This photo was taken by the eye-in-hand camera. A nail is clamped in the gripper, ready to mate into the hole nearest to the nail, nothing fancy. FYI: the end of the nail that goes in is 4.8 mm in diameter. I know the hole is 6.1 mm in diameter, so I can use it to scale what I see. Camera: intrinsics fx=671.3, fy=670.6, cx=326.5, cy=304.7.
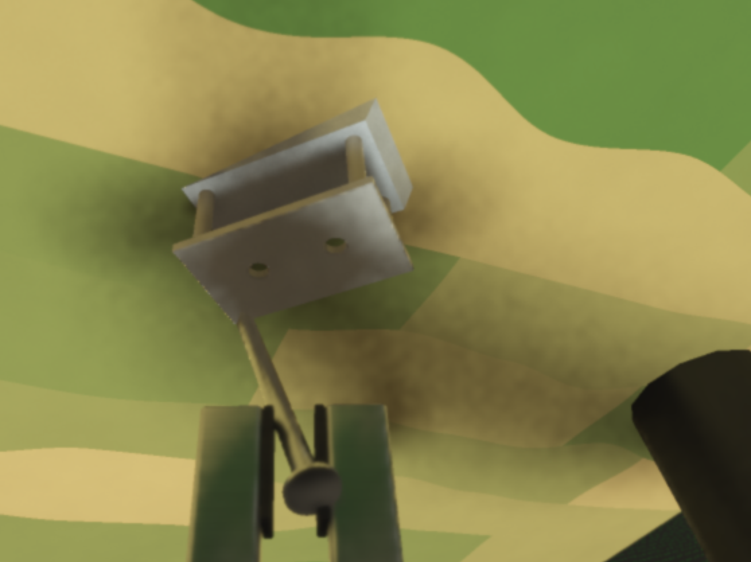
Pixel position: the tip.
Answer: [241, 312]

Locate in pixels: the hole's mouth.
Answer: [258, 271]

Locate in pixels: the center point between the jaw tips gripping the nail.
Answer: [294, 415]

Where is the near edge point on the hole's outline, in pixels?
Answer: [258, 264]

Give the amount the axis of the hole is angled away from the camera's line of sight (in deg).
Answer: 47 degrees

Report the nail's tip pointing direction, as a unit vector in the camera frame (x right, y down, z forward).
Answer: [-0.27, -0.39, 0.88]

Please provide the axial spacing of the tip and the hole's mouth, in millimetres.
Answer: 13.7 mm

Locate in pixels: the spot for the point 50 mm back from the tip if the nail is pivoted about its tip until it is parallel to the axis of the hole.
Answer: [232, 479]

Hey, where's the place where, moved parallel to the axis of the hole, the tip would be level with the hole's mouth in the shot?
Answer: [243, 276]

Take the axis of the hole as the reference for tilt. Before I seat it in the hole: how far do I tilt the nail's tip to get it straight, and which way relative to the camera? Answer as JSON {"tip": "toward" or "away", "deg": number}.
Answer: {"tip": "toward", "deg": 27}

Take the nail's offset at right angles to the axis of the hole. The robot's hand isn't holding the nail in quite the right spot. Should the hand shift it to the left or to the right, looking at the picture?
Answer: It should shift it to the right.

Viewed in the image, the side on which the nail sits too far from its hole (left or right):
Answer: Left

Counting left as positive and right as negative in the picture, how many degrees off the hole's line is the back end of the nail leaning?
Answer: -11°

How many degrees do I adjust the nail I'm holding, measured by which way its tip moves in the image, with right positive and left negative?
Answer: 11°

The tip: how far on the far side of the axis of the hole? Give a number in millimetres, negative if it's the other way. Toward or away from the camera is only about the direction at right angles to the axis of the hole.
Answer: 2.5
